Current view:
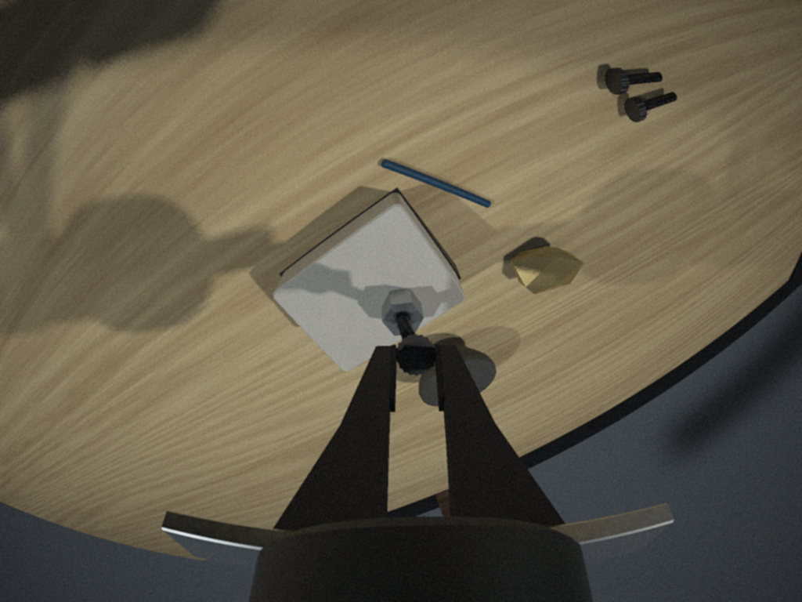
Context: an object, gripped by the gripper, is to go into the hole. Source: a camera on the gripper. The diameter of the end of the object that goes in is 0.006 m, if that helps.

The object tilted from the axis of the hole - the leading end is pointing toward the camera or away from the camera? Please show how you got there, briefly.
If it were straight, the object would be seen about 31° from end-on
It's seen about 22° from end-on
Its tail end leans 31 - 22 = 9° toward the camera, so its leading end points away from the camera
=> away
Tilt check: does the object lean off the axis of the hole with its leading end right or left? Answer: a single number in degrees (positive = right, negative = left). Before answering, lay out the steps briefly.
Leading end at (403, 322)
30 mm back along its center line: (414, 350)
If it were straight, that would be at (407, 362)
The difference has a component of 7.8 px right
At about 2.68 px/mm, that's 7.8 / 2.68 = 2.9 mm
Its tail end leans asin(2.9 / 30) = 6° that way, so its leading end points left
=> -6
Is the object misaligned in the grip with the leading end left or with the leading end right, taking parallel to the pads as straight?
left
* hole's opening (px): (403, 320)
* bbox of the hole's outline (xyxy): [395, 313, 411, 326]
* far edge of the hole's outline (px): (403, 326)
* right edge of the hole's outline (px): (411, 319)
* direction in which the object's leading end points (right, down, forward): [-0.13, -0.30, 0.94]
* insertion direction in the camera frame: [-0.05, -0.46, 0.89]
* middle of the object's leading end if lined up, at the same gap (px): (403, 322)
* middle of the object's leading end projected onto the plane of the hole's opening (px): (403, 320)
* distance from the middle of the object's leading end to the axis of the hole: 0.0 mm
